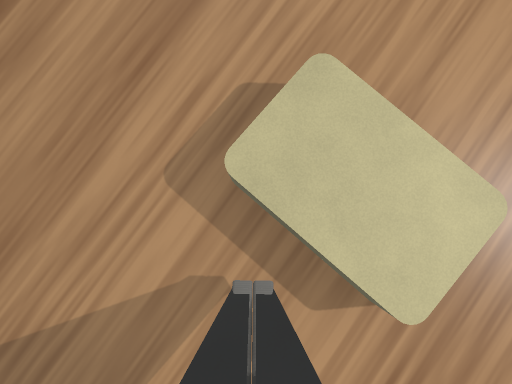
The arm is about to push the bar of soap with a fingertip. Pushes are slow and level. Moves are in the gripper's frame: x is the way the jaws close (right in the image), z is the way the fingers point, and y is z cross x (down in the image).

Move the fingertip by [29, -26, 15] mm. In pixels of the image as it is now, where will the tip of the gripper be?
[329, 209]

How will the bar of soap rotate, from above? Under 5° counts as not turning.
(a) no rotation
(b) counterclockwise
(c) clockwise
a
